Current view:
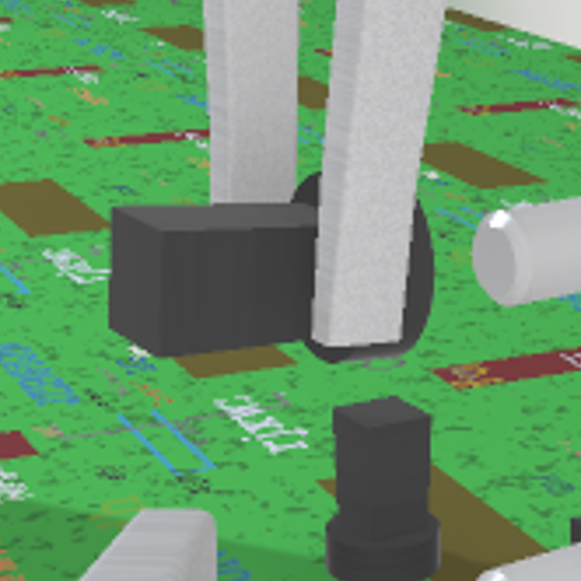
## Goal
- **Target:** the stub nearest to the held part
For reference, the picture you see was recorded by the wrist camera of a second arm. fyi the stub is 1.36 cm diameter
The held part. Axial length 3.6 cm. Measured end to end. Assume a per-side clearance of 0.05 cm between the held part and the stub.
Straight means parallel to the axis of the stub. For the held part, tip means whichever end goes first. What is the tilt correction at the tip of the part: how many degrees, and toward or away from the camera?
3° away from the camera
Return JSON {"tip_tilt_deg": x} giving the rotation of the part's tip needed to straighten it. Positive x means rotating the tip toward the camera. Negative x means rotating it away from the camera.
{"tip_tilt_deg": -3}
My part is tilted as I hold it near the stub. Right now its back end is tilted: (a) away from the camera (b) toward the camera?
a
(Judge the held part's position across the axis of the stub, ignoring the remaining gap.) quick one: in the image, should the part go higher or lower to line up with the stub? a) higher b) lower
b
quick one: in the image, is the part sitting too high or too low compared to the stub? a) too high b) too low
a
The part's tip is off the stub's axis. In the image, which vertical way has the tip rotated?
Down
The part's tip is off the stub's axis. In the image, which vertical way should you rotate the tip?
Up
